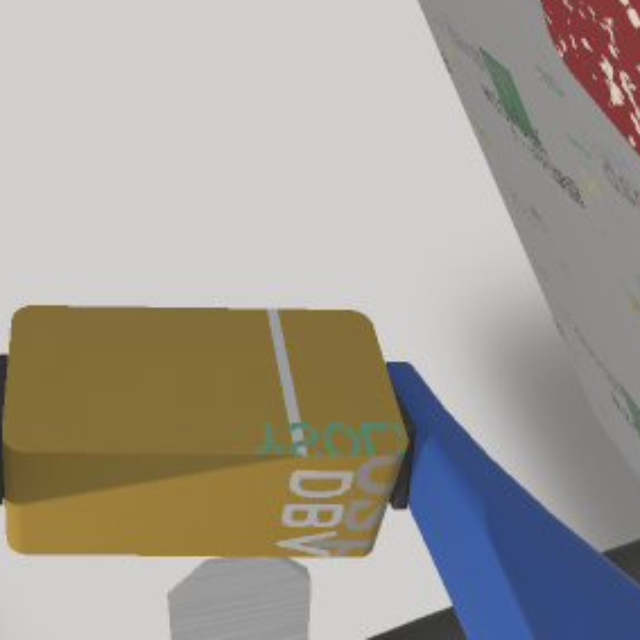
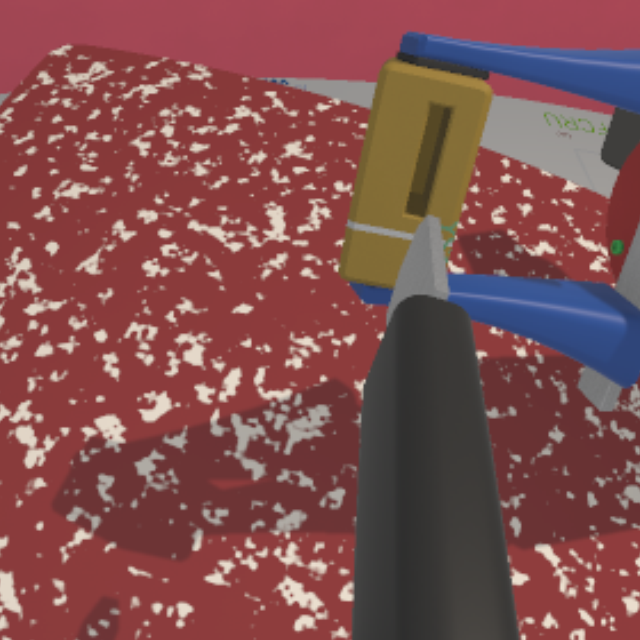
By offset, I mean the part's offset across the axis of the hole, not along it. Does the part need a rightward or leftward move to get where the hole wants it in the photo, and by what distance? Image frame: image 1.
Leftward, 15 mm

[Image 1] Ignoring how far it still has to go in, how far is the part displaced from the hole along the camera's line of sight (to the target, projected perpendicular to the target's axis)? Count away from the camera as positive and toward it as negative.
+4 mm

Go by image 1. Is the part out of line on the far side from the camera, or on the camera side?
On the far side from the camera, 4 mm.

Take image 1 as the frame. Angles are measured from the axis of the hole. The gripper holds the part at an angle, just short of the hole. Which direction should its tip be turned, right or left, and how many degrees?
Right, 6.7 degrees

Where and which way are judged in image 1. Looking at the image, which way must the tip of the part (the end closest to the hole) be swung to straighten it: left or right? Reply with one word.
right
